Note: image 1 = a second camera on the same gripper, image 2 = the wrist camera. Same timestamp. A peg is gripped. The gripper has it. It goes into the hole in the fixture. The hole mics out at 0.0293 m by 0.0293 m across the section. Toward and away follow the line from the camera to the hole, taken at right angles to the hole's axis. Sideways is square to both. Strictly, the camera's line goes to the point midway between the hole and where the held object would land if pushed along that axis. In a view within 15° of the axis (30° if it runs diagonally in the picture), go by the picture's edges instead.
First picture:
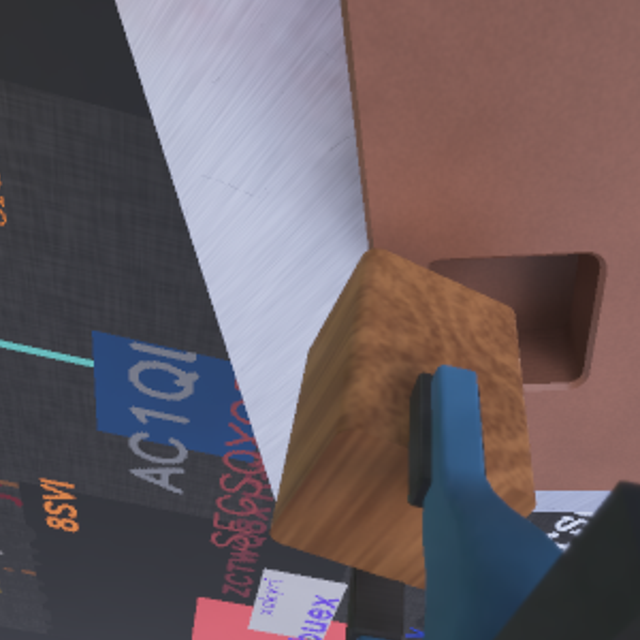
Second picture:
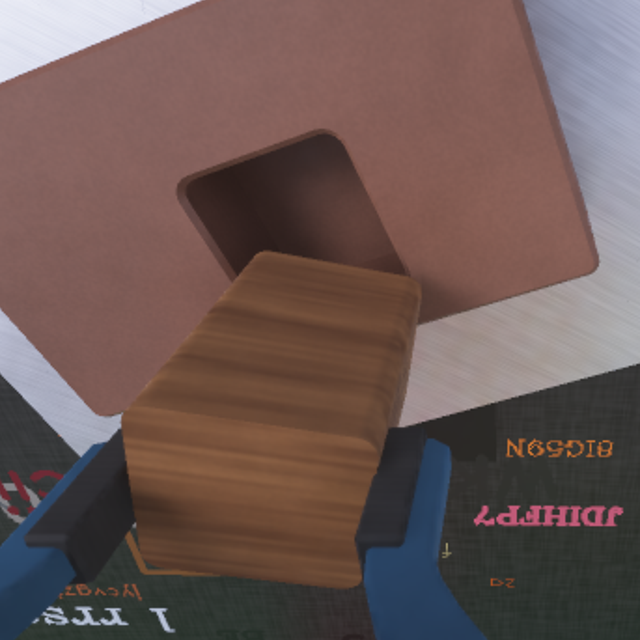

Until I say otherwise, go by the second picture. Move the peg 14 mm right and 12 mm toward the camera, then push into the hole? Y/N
No. That move goes the wrong way. Twist the peg 31° counterclockwise, as seen from its back end. Move the peg 14 mm left and 12 mm toward the camera. Then guide it straight in.

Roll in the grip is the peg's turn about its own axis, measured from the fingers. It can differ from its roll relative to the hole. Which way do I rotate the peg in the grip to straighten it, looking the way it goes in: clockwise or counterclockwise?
counterclockwise

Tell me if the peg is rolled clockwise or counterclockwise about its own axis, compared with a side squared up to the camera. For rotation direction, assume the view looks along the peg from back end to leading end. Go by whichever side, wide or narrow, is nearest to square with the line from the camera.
Counterclockwise
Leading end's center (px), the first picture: (407, 337)
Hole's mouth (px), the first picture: (508, 329)
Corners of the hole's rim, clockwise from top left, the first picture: (423, 265), (603, 255), (582, 386), (430, 390)
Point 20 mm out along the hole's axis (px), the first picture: (518, 408)
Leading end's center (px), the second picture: (334, 332)
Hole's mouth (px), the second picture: (297, 237)
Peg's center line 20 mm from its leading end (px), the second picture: (301, 404)
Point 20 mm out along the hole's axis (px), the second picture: (251, 294)
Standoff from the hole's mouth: 3 mm
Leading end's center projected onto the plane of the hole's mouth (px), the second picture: (338, 324)
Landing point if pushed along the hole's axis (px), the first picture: (407, 327)
